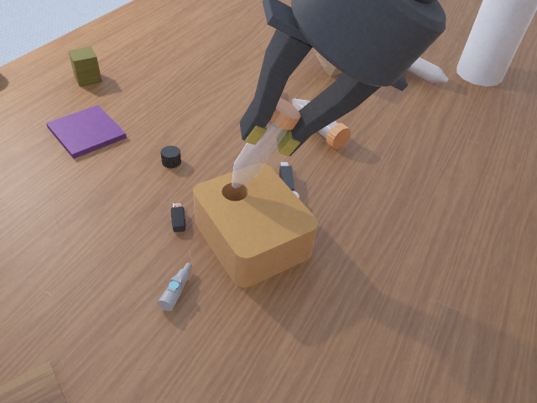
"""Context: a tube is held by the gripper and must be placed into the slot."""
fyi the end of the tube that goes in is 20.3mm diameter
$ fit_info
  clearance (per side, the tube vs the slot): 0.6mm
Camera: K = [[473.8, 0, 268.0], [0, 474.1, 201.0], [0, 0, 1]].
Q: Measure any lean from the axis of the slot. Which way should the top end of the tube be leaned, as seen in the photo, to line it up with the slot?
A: Left

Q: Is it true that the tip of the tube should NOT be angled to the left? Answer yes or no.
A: yes

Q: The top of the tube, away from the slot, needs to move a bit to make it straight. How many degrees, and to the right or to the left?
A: 26° to the left

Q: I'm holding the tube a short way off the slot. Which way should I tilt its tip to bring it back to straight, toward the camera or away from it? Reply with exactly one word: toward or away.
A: away
